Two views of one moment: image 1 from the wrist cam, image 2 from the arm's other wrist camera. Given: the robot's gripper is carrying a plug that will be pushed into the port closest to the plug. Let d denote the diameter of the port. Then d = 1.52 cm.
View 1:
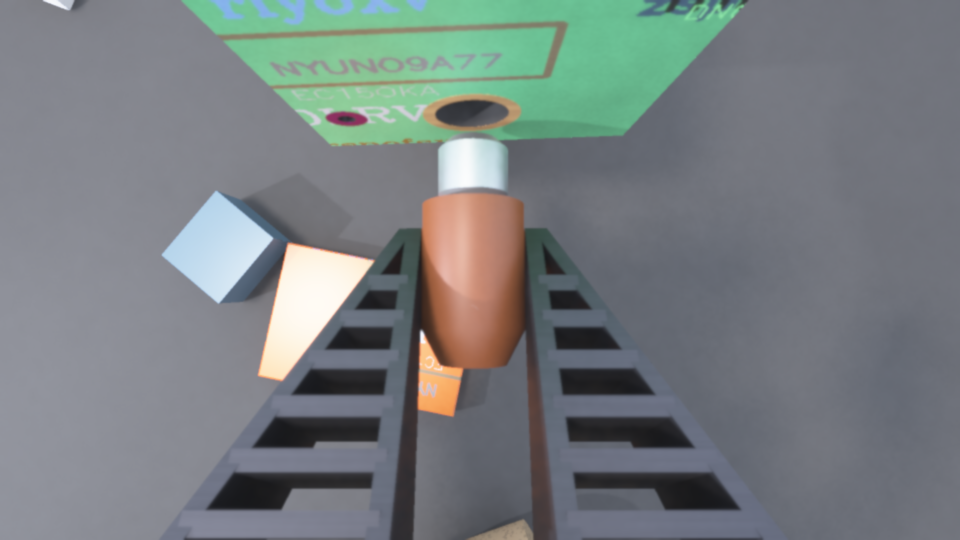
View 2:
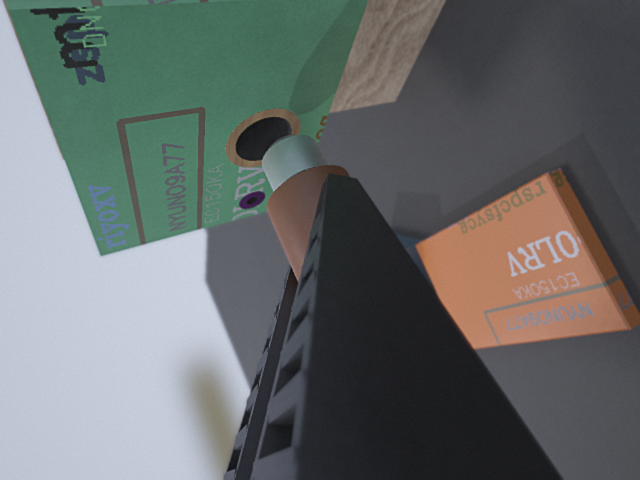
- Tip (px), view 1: (473, 141)
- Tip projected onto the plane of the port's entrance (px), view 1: (472, 121)
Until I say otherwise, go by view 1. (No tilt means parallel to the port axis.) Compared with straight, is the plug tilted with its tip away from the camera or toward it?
It's tilted with its tip away from the camera.
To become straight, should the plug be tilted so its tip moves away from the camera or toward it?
It should be tilted so its tip moves toward the camera.
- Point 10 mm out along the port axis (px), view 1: (473, 162)
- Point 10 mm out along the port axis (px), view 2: (280, 170)
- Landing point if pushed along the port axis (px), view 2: (279, 136)
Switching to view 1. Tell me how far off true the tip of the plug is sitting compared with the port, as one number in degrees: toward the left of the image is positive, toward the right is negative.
-2°
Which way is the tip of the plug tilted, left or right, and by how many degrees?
Right, 2 degrees
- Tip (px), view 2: (286, 148)
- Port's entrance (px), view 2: (264, 139)
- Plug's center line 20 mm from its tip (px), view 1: (473, 233)
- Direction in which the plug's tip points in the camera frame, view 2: [-0.40, -0.84, 0.36]
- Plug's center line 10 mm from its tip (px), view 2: (302, 180)
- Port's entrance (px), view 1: (471, 114)
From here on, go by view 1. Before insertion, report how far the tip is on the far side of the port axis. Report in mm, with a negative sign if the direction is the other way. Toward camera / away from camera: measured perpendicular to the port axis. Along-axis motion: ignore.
4.3
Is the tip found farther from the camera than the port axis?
Yes
